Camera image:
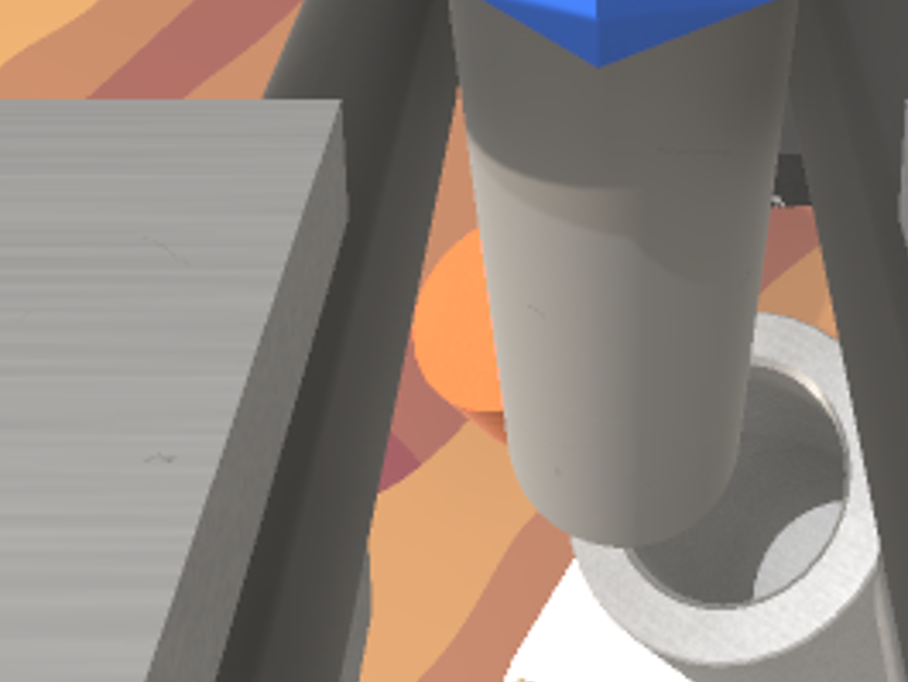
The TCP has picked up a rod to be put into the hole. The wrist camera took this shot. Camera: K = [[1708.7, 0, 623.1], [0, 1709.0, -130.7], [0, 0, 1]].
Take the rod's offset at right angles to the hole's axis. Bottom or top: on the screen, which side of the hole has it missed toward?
top
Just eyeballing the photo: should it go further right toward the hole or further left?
It should go further right.
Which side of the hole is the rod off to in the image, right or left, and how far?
Left, 9.9 mm
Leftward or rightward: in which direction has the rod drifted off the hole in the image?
Leftward
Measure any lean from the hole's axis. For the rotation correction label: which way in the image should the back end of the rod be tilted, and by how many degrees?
Left, 21.1°
